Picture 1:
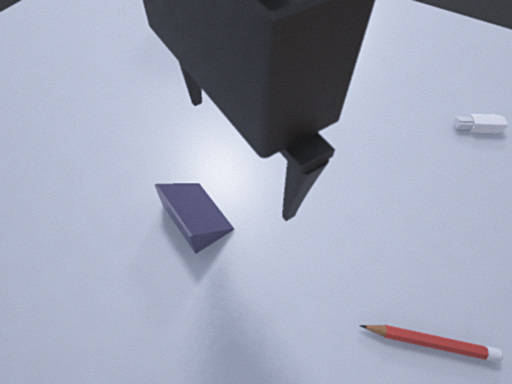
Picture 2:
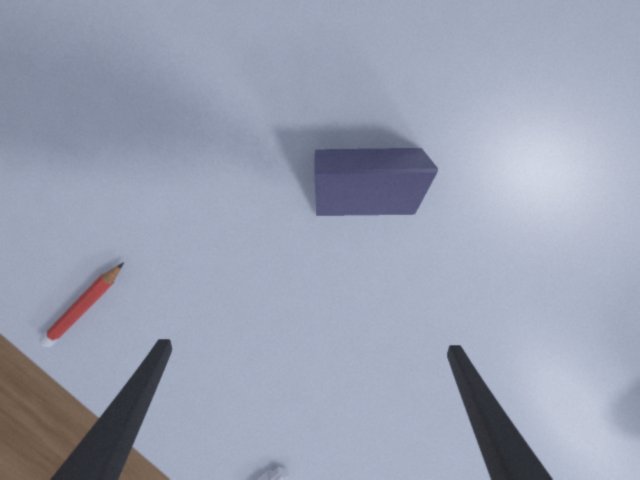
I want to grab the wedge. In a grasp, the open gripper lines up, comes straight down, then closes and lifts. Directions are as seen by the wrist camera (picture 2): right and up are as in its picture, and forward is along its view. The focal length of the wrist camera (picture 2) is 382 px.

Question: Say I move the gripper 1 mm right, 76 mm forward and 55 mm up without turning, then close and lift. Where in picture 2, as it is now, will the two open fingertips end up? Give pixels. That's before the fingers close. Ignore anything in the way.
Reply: (224, 213) and (406, 218)

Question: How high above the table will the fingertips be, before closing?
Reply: 11 mm

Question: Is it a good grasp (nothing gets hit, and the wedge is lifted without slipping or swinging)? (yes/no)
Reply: no
